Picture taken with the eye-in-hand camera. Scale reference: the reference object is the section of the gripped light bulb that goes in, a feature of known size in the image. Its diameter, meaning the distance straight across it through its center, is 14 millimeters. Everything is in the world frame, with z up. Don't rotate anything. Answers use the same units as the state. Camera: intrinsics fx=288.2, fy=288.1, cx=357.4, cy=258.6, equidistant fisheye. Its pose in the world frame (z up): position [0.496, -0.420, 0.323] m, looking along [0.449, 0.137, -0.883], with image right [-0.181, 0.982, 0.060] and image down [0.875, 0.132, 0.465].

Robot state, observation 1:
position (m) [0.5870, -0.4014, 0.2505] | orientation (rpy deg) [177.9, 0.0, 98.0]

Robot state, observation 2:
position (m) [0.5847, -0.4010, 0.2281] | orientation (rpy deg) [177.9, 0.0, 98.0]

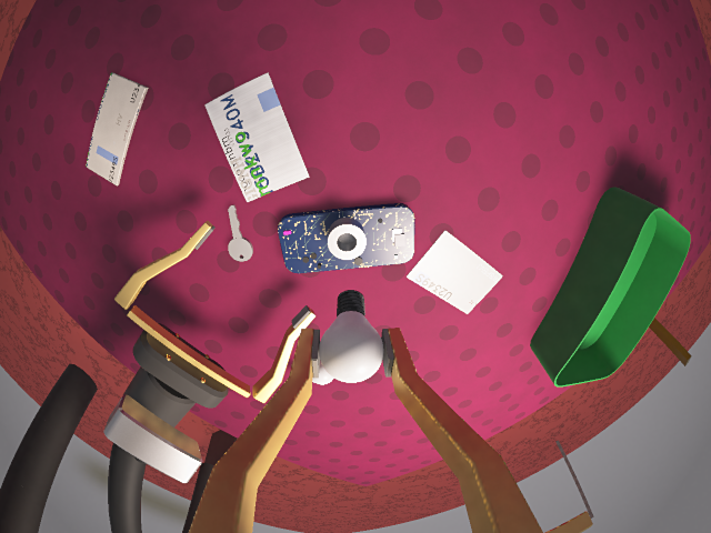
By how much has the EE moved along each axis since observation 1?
[-0.0023, 0.0004, -0.0224]
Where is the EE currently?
[0.5847, -0.4010, 0.2281]
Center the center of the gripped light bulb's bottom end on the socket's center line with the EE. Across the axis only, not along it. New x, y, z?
[0.5869, -0.4006, 0.2281]
